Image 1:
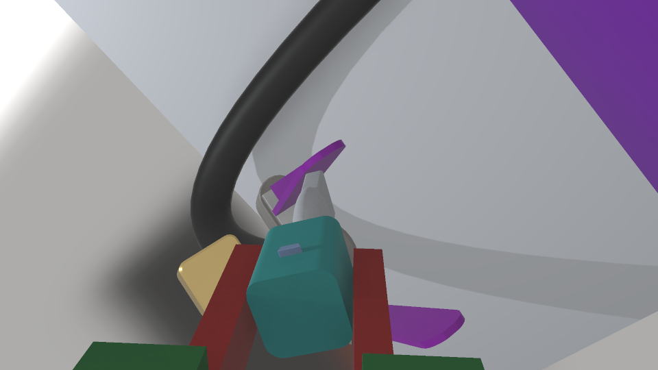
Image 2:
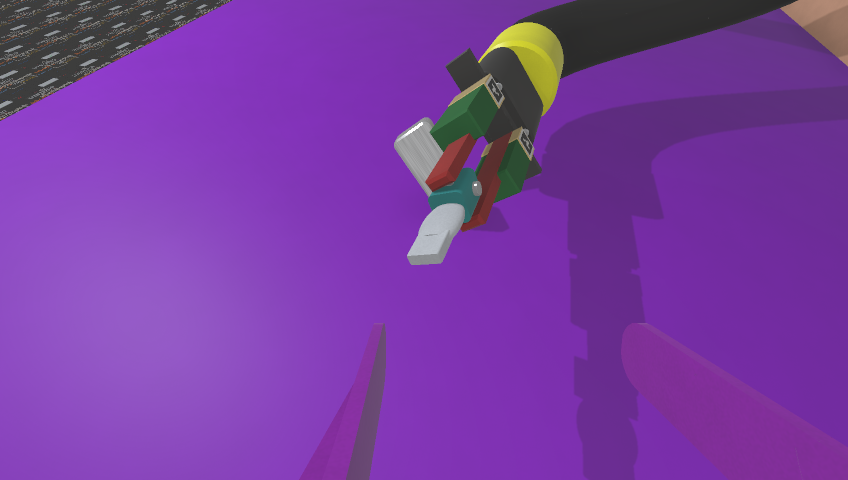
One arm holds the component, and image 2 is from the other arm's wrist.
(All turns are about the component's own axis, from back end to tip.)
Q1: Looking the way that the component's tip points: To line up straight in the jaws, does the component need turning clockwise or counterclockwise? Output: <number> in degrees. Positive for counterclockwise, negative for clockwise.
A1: -16
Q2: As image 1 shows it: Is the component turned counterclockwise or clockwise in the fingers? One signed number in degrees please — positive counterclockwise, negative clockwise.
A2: 16
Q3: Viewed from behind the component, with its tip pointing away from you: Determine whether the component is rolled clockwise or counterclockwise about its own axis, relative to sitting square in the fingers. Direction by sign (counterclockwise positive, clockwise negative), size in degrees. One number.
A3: 16
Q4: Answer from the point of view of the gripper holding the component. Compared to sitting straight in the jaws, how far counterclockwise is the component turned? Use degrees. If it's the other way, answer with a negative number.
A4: 16
